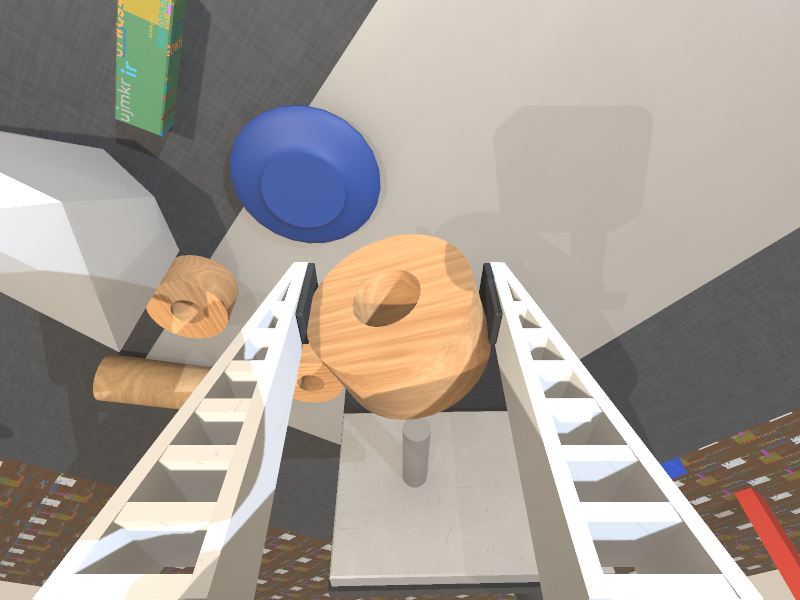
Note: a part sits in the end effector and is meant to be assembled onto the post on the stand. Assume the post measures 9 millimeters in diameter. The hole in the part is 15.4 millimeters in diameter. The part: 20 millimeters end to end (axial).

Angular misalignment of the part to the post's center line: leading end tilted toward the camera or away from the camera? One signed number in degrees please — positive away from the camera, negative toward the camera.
8

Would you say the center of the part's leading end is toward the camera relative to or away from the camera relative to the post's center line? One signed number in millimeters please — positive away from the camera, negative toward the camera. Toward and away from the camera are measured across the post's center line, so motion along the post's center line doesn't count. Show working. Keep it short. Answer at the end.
Leading end at (414, 347), post at (416, 428)
Gap along the axis ≈ 42.0 mm
Pushed straight on, it lands at (411, 436)
Its miss has a component of 8.9 px toward the camera
Scale that way ≈ 2.87 px/mm
Offset = 8.9 / 2.87 = 3.1 mm
So: -3.1

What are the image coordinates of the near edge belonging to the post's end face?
(416, 441)

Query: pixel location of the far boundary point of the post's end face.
(417, 415)

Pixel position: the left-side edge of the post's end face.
(402, 427)

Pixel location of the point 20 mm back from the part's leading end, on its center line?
(386, 298)

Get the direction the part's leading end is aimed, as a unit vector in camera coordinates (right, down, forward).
[0.32, 0.61, 0.72]

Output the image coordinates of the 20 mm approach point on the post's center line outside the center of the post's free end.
(418, 390)
